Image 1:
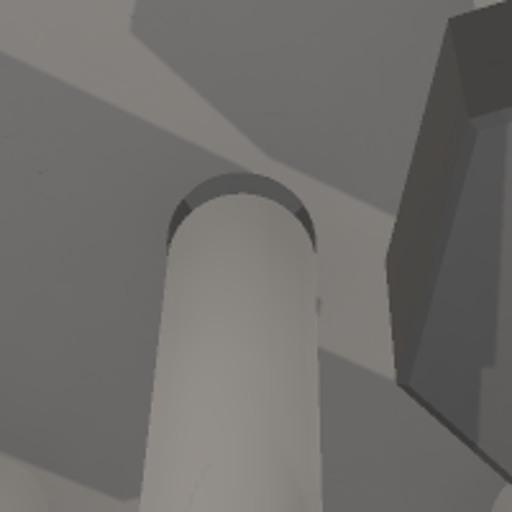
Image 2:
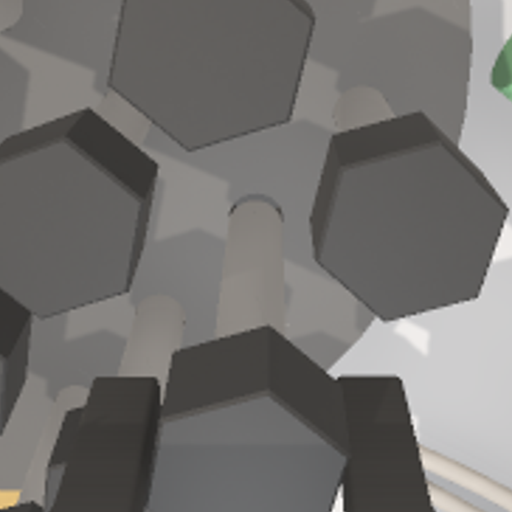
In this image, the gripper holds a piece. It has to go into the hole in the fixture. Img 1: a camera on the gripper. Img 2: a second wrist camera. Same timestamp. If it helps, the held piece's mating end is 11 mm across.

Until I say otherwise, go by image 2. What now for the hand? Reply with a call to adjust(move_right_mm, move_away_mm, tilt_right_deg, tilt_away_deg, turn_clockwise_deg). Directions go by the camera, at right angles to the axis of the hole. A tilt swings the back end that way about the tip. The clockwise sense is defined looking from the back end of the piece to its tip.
adjust(0.1, 0.0, 0, 0, 0)
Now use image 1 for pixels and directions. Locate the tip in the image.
[241, 265]
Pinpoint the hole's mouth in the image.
[241, 245]
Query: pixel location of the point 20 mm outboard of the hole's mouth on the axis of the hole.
[236, 350]
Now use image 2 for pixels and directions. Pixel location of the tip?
[255, 226]
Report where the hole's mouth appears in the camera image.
[255, 219]
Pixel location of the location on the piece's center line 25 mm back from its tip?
[253, 275]
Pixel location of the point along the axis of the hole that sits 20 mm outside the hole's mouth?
[254, 255]
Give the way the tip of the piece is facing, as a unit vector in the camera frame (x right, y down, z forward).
[0.00, -0.54, 0.84]
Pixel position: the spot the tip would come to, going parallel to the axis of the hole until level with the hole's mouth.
[255, 219]
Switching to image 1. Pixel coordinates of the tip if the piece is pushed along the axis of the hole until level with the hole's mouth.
[242, 244]
